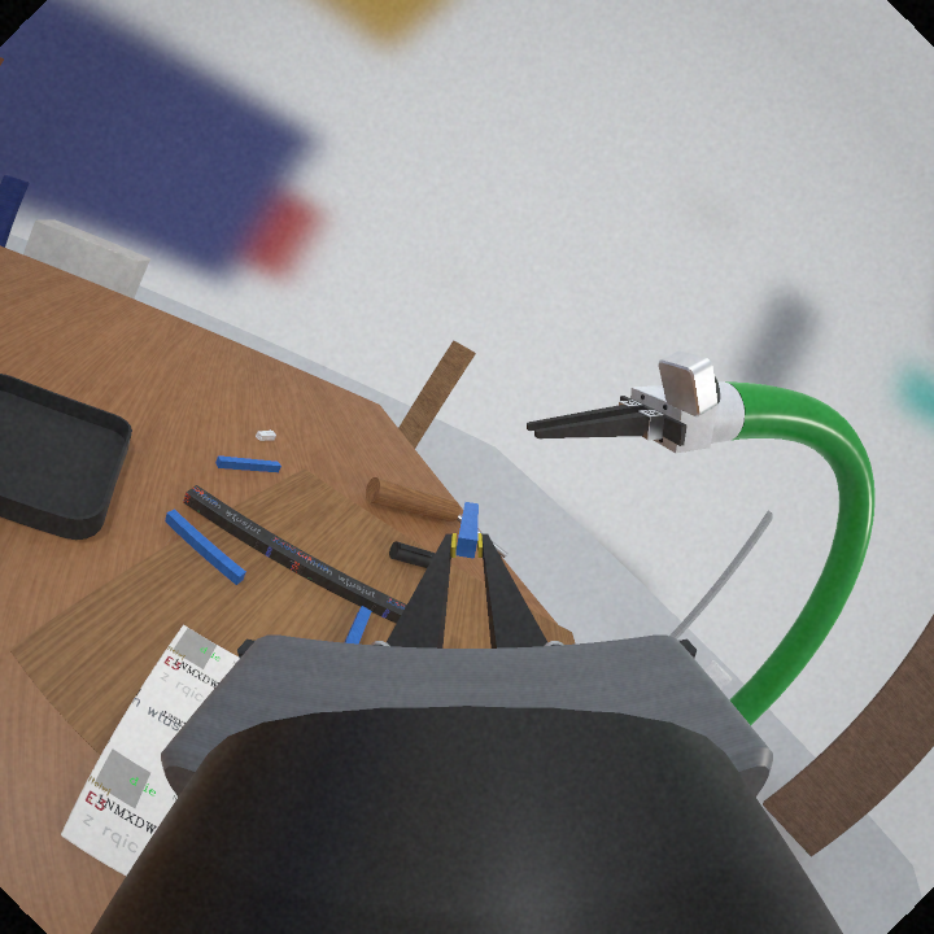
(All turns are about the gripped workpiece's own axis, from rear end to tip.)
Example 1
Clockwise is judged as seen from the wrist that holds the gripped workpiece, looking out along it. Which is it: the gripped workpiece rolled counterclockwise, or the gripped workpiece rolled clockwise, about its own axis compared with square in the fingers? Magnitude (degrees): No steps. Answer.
clockwise, 10°

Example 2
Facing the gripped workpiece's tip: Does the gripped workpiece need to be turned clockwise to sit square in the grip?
yes

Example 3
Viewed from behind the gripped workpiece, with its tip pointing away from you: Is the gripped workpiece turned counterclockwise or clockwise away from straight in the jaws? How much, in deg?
clockwise, 10°
